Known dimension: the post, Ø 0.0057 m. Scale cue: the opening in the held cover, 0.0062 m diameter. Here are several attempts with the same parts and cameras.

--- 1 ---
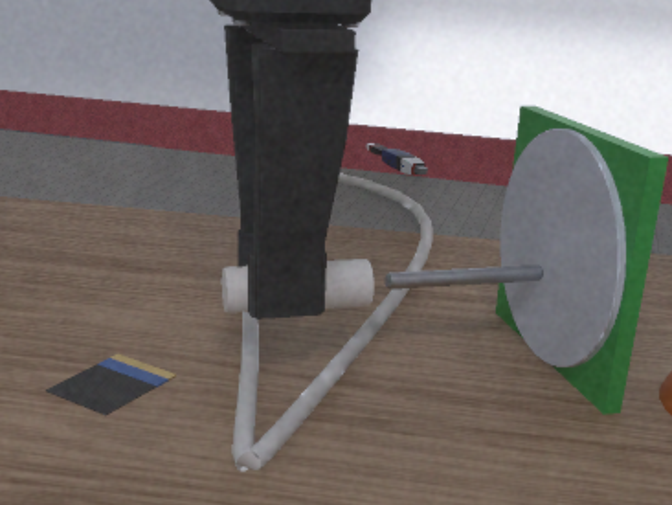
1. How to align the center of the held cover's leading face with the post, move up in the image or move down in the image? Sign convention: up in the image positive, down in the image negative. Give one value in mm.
0.0

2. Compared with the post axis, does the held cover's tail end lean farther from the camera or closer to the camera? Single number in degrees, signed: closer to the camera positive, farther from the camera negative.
0.0

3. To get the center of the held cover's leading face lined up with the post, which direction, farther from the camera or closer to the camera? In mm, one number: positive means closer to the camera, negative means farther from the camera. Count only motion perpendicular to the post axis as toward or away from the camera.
0.0

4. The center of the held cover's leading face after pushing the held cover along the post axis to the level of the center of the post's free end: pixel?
(386, 281)

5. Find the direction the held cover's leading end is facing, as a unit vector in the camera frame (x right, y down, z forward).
[0.97, -0.06, 0.24]

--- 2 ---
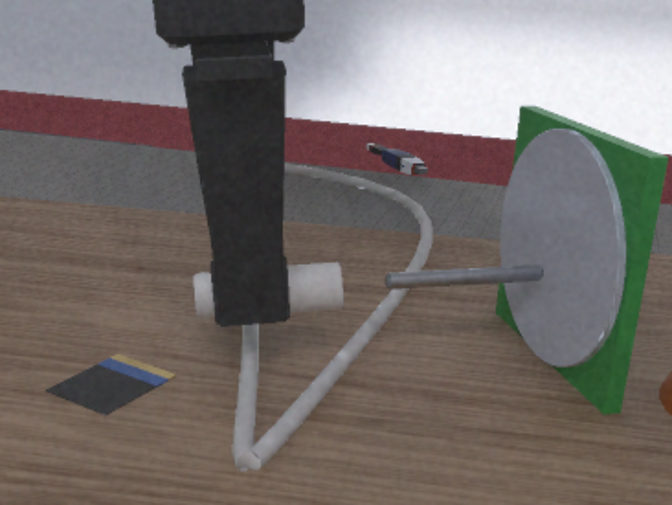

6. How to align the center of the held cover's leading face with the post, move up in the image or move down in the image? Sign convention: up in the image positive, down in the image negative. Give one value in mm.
0.6

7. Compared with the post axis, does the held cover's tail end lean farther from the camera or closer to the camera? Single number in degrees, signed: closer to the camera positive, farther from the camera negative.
-8.9

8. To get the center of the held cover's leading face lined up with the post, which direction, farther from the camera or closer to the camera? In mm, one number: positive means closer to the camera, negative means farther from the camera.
2.2

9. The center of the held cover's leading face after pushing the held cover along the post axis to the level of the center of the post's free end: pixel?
(384, 283)

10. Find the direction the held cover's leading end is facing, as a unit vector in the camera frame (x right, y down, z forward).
[0.99, -0.07, 0.08]

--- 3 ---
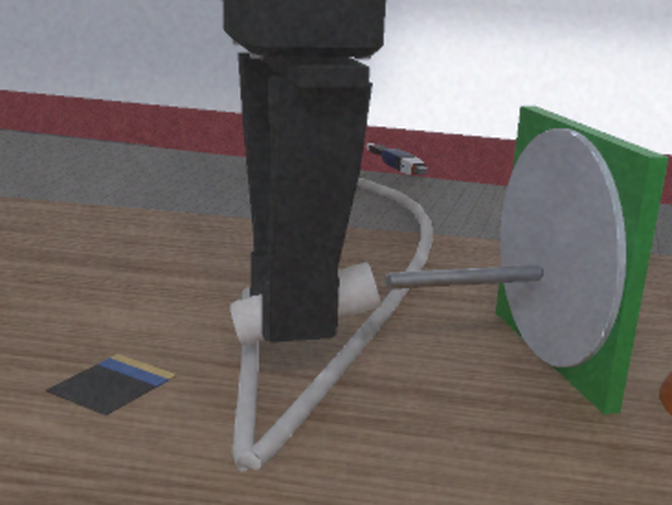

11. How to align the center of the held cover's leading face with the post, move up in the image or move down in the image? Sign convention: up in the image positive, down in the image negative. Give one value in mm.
0.8

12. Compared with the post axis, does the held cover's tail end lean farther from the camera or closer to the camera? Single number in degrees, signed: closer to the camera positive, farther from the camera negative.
-13.0

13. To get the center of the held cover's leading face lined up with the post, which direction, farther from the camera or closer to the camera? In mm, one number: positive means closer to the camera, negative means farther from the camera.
-1.2

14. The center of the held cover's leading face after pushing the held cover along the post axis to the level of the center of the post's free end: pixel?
(387, 283)

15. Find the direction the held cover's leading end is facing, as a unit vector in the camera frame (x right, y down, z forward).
[0.96, -0.28, 0.01]

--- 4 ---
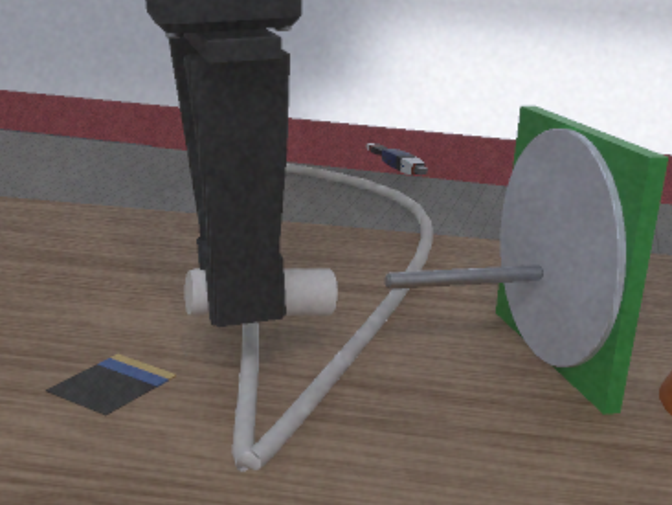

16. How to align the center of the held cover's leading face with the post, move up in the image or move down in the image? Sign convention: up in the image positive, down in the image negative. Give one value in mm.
2.6

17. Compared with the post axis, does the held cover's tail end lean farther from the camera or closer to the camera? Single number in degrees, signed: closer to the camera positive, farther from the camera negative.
6.1

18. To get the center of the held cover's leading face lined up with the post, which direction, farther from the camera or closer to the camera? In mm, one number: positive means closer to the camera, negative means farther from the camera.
6.7

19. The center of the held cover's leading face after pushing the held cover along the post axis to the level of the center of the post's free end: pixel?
(380, 289)

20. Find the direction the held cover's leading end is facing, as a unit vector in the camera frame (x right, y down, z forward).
[0.94, -0.01, 0.34]

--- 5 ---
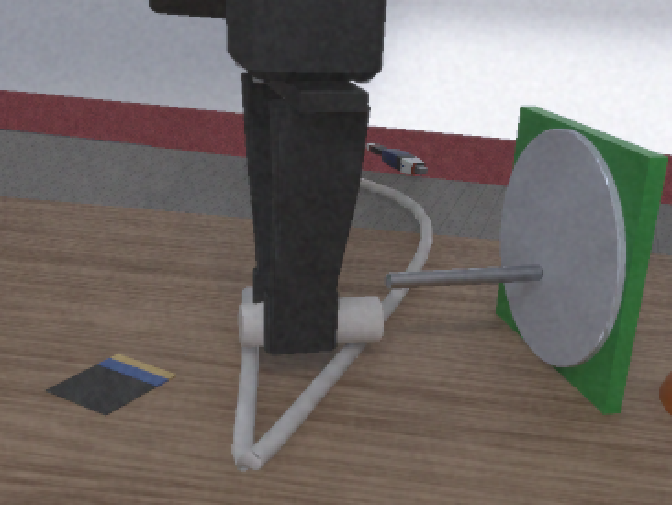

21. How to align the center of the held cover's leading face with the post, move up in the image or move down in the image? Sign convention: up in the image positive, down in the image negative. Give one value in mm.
13.0

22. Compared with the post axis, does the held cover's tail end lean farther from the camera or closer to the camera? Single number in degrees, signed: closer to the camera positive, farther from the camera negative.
-0.9

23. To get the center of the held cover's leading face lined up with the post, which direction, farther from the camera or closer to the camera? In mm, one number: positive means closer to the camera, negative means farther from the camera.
11.7

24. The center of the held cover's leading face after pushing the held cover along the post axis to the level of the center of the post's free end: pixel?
(378, 319)

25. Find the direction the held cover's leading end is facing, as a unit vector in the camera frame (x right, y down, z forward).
[0.97, -0.04, 0.22]
